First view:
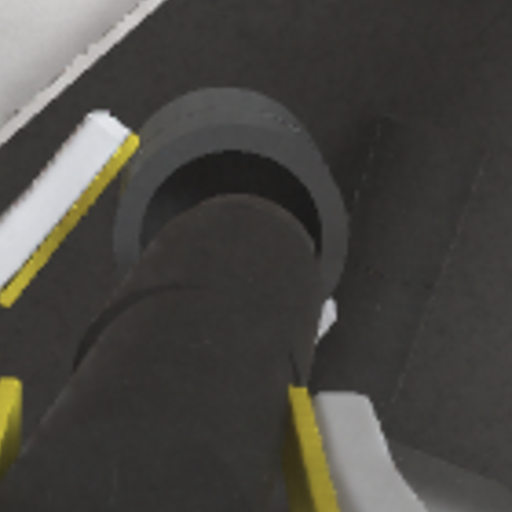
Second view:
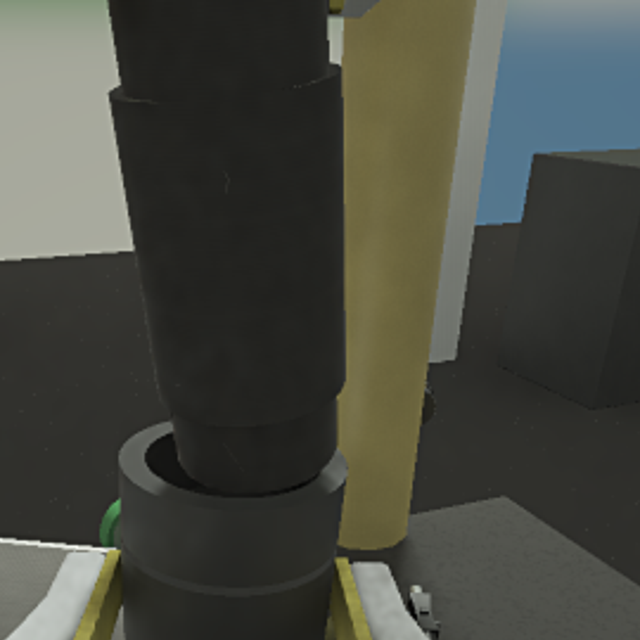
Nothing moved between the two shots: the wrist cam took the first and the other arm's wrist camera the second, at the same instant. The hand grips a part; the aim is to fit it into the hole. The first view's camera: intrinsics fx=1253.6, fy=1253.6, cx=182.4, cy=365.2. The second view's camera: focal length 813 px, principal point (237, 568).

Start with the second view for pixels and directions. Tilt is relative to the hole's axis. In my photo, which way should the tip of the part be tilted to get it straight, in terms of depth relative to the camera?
Toward the camera

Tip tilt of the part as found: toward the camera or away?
As found, the tip is tilted 7° away from the camera.

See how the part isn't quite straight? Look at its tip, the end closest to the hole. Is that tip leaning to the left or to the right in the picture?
Right

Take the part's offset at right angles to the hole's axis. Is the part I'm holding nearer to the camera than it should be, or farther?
It's nearer than it should be.

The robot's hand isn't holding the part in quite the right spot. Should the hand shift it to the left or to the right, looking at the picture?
It should shift it to the left.
